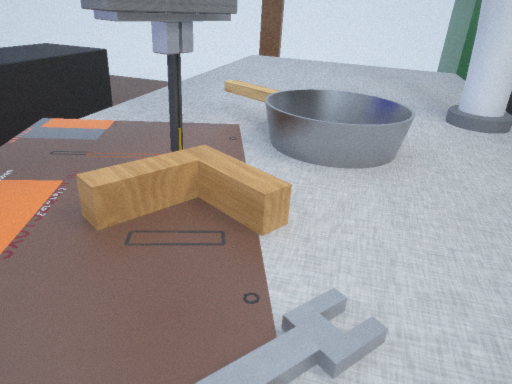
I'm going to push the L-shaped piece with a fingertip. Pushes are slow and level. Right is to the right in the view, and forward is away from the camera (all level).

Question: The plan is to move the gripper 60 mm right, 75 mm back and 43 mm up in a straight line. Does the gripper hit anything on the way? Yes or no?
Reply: Yes
